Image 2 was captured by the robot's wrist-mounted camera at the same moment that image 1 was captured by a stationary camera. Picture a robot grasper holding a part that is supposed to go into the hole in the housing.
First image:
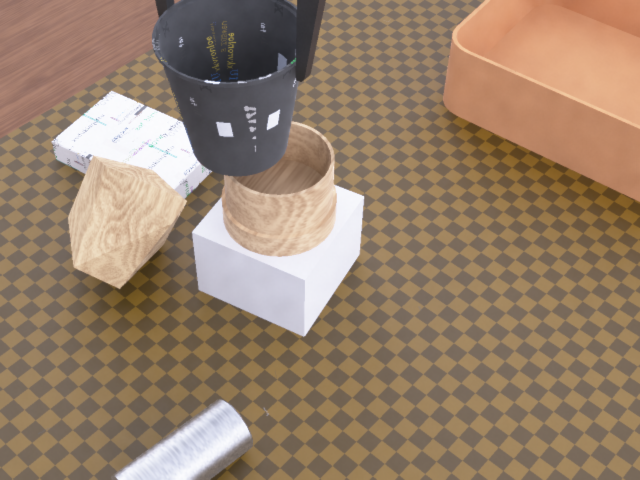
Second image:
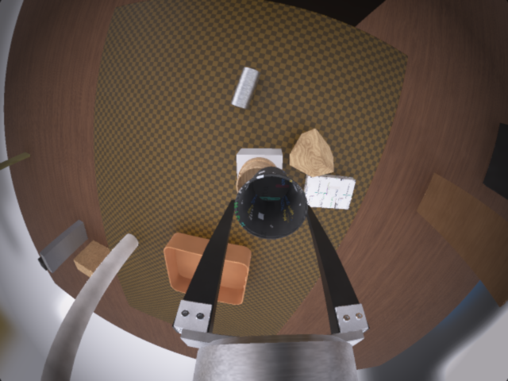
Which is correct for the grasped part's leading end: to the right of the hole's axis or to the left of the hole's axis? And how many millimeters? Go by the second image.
16 mm right

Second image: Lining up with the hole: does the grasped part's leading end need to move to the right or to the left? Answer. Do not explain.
left

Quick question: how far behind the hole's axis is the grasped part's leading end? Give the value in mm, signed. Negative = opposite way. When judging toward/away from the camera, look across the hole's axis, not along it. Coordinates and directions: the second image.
-8

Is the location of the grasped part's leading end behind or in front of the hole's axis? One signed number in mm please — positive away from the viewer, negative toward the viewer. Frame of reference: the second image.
-8

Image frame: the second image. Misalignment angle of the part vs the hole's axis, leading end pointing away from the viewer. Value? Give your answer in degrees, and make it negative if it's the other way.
+1

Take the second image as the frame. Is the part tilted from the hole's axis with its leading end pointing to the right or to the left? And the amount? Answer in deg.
0 deg

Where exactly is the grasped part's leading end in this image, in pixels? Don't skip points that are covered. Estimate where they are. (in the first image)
(239, 142)

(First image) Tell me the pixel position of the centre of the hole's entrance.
(278, 157)

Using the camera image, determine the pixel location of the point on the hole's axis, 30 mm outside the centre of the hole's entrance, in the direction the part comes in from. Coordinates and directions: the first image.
(278, 108)

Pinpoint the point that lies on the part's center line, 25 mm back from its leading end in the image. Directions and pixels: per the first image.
(236, 101)

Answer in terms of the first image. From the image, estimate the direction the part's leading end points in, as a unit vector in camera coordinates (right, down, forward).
[0.00, 0.66, 0.75]

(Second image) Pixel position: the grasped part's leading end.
(271, 184)

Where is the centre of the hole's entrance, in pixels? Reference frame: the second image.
(257, 187)

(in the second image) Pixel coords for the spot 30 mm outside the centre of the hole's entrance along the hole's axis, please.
(255, 197)

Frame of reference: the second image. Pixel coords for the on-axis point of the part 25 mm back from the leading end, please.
(271, 193)

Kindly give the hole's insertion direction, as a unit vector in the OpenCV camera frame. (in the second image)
[0.09, -0.40, 0.91]

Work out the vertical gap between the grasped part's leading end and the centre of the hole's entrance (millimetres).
7

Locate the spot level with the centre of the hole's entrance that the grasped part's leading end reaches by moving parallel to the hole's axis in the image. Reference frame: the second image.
(271, 182)

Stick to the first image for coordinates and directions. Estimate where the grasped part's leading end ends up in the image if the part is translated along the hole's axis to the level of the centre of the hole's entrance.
(240, 154)

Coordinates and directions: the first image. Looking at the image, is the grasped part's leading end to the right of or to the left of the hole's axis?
left
